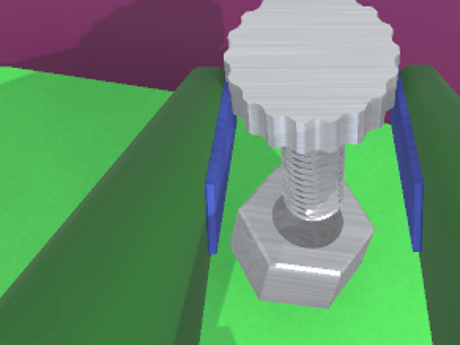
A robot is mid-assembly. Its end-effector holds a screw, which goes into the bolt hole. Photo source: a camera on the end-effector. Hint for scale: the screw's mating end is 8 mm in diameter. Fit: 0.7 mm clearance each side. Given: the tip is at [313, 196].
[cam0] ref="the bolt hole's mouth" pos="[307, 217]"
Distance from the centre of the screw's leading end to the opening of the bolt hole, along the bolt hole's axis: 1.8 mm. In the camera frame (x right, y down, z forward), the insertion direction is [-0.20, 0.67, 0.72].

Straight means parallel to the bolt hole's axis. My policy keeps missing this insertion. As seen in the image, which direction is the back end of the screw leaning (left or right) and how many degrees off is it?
Left, 10 degrees
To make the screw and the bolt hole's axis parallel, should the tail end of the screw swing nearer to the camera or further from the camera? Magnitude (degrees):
6° further
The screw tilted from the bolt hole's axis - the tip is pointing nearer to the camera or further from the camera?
Further
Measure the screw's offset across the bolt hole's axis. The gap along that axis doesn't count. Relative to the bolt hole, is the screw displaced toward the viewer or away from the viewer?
Away from the viewer
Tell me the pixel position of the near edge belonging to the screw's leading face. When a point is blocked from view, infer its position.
[305, 221]
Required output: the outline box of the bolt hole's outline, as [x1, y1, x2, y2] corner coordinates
[272, 188, 343, 248]
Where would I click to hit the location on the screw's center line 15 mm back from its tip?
[312, 126]
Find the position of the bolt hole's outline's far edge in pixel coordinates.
[316, 190]
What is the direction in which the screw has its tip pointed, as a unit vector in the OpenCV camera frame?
[0.00, 0.64, 0.77]
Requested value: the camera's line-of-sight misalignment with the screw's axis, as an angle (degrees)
33
